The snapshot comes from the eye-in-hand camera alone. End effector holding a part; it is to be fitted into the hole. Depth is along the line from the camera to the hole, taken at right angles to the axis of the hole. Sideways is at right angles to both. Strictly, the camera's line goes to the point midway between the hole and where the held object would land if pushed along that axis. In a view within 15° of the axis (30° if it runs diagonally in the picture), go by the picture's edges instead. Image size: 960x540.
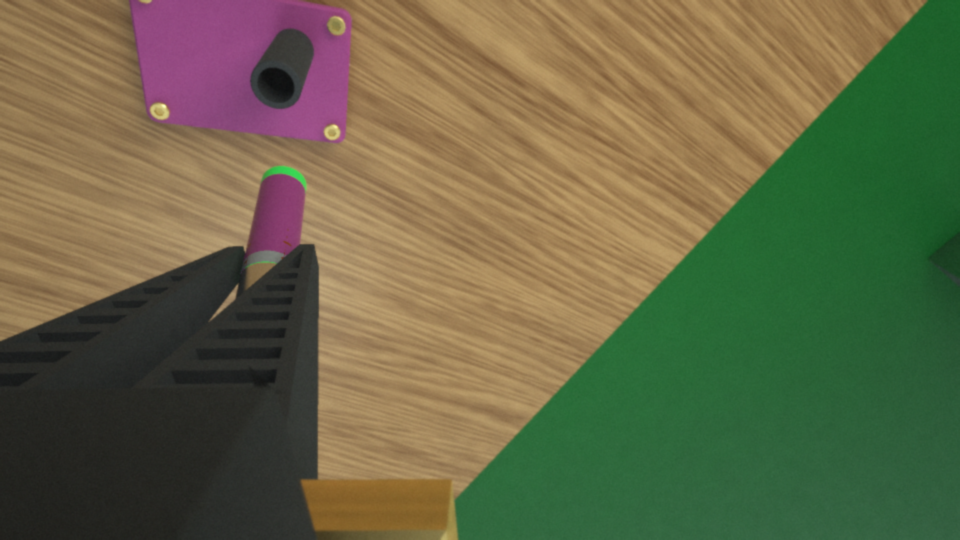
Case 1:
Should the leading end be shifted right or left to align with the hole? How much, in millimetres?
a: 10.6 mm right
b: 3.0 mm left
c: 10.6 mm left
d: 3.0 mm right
c
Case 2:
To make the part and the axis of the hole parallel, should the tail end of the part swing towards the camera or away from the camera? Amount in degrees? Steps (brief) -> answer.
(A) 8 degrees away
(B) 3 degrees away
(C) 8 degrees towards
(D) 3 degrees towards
Leading end at [284, 183]
30 mm back along its center line: [270, 266]
If it were straight, that would be at [265, 248]
The difference has a component of 17.3 px away from the camera
At about 4.07 px/mm, that's 17.3 / 4.07 = 4.3 mm
Its tail end leans asin(4.3 / 30) = 8° that way, so its leading end points towards the camera
Answer: C
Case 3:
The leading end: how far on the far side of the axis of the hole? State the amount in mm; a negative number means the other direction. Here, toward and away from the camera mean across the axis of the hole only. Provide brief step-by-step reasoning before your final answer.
Leading end at [284, 183], hole at [276, 85]
Gap along the axis ≈ 49.9 mm
Pushed straight in, it lands at [303, 116]
Its miss has a component of 16.5 px away from the camera
Scale that way ≈ 3.0 px/mm
Offset = 16.5 / 3.0 = 5.5 mm
Answer: 5.5
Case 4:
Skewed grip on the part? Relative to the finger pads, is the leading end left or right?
Left
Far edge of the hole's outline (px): [270, 101]
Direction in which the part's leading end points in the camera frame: [-0.18, -0.69, 0.70]
